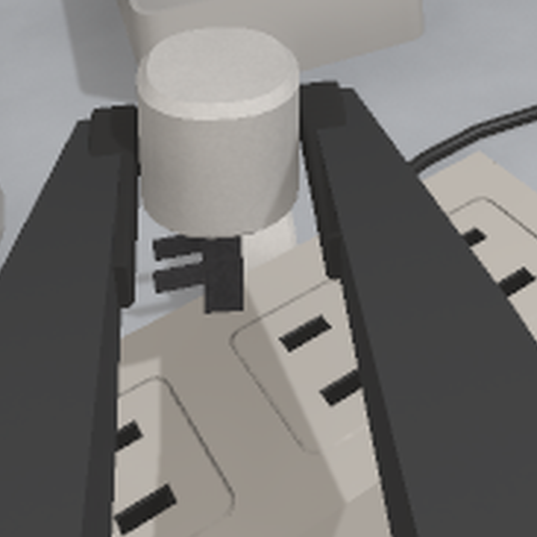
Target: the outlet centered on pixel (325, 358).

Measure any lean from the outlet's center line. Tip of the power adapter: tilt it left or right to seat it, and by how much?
Right by 7°

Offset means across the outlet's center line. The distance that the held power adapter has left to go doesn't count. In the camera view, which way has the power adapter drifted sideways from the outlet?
To the left

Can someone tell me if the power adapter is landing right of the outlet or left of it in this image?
It's landing left of it.

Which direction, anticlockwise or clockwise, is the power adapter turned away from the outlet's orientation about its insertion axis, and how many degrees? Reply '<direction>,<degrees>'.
clockwise,24

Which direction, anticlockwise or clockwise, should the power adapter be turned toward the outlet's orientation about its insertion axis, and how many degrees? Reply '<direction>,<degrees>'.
anticlockwise,24

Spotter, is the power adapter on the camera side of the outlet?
No
